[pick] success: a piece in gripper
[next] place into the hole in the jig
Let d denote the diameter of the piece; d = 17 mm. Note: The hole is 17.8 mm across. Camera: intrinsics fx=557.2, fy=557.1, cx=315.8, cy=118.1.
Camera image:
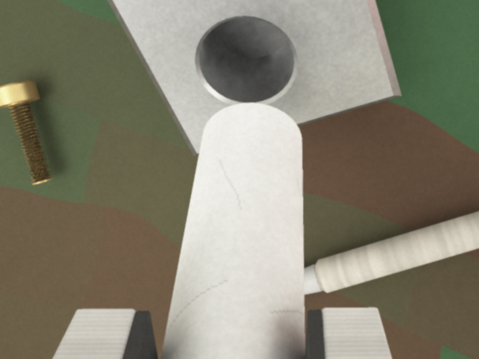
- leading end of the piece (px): [252, 141]
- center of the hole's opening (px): [246, 63]
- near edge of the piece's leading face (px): [257, 103]
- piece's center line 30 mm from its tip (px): [239, 296]
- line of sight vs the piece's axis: 42.8°
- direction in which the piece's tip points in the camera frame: [-0.03, -0.65, 0.76]
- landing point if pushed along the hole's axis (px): [256, 98]
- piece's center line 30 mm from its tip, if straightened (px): [240, 276]
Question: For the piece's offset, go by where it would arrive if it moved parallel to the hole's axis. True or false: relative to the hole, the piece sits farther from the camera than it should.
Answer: True
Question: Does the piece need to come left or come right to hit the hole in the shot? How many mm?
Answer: Left, 2.5 mm
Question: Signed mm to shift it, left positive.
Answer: 2.5 mm
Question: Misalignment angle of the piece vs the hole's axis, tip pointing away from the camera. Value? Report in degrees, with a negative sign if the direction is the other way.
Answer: -7.7
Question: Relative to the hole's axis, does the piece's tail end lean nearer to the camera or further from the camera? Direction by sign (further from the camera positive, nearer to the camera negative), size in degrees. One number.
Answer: +7.7
